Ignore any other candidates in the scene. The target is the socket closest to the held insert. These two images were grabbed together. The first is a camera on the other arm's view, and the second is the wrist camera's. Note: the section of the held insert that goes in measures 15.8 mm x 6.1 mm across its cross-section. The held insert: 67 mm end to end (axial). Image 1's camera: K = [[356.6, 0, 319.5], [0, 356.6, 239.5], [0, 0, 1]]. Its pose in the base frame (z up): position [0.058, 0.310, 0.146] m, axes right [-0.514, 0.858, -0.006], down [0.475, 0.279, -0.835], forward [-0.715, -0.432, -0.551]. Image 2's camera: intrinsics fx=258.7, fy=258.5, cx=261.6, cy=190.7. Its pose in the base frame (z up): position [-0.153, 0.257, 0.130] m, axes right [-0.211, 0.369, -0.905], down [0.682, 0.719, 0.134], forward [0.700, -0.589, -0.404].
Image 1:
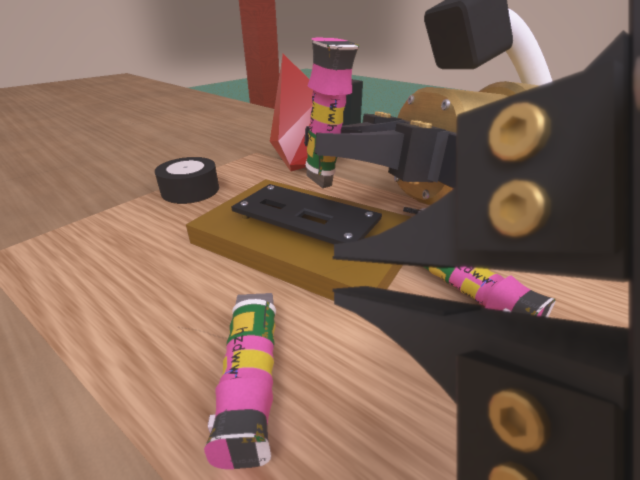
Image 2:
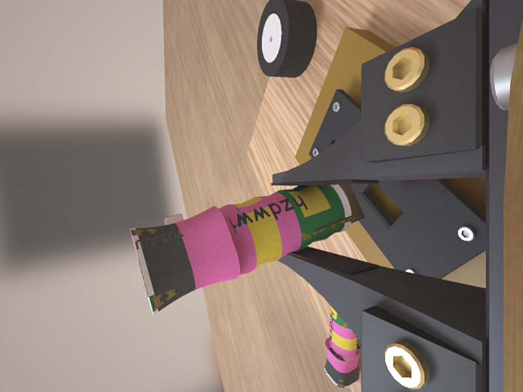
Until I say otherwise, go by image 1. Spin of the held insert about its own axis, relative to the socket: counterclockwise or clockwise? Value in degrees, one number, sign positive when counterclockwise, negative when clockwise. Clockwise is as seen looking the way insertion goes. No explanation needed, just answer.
-24
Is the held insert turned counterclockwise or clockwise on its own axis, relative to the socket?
Clockwise
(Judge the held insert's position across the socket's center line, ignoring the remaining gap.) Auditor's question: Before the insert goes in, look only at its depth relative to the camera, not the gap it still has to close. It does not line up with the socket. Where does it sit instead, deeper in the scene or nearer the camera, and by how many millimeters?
Deeper in the scene, 5.2 mm
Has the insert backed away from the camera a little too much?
Yes
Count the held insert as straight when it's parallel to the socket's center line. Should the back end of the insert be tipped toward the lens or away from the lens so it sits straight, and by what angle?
Away from the lens, 4°
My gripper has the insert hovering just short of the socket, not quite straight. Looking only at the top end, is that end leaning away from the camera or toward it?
Toward the camera.
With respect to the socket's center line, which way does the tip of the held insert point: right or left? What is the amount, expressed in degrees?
Left, 6°
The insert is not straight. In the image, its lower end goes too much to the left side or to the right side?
left
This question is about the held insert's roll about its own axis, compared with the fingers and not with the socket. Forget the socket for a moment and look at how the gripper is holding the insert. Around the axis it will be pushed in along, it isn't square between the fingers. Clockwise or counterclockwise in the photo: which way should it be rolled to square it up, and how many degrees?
clockwise, 21 degrees
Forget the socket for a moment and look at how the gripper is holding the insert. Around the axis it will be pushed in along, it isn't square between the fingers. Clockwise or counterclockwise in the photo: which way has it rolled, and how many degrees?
counterclockwise, 21 degrees
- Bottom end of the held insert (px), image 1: [318, 181]
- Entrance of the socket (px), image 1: [314, 216]
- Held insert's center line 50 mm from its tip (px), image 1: [330, 84]
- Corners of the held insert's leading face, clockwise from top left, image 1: [306, 176], [315, 174], [331, 186], [322, 188]
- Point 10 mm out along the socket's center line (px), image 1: [313, 200]
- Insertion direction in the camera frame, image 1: [0.01, 0.83, 0.55]
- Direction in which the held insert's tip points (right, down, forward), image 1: [-0.11, 0.79, 0.60]
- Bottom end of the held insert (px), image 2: [349, 198]
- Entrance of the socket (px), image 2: [379, 202]
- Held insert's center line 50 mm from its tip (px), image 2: [214, 246]
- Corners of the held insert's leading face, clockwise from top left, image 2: [335, 182], [345, 175], [365, 216], [353, 220]
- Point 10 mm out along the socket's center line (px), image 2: [360, 206]
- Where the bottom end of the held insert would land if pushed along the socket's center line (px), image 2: [387, 191]
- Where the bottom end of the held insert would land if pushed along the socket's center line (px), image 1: [319, 211]
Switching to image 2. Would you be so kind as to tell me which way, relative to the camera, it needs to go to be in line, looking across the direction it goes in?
Away from the camera
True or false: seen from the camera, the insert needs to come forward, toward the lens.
False
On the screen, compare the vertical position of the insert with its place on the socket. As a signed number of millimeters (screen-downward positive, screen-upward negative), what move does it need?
+3.4 mm
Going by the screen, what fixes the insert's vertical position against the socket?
Bring it lower
